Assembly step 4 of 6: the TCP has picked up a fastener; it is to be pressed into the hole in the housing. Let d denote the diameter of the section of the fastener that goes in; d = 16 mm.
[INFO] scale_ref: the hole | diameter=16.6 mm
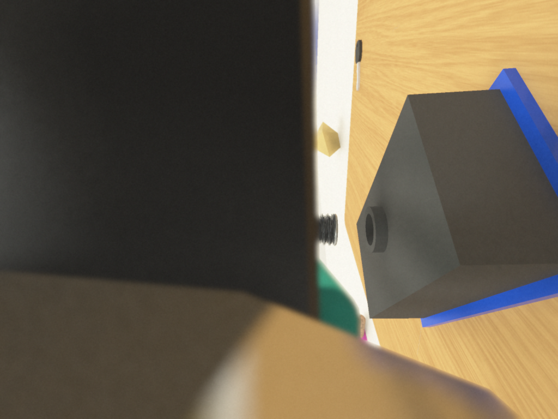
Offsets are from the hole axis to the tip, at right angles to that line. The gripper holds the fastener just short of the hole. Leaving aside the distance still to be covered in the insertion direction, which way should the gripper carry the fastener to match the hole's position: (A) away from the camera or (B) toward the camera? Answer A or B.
A
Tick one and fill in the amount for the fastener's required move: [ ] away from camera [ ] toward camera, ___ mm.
Away from camera, 13.3 mm
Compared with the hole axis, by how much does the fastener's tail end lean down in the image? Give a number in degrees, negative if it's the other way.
-3
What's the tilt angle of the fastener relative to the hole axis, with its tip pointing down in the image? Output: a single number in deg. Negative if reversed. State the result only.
3
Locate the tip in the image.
x=336, y=229
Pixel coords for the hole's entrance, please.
x=369, y=229
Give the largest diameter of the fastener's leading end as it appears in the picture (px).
30 px
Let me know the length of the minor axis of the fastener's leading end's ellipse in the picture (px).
4 px
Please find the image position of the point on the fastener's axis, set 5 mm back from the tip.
x=325, y=229
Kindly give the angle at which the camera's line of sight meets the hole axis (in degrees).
76°
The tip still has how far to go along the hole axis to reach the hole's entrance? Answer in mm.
18.8 mm
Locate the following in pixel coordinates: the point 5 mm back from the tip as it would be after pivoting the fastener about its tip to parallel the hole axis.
x=325, y=230
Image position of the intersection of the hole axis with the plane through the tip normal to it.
x=332, y=230
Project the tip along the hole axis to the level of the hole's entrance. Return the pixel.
x=376, y=228
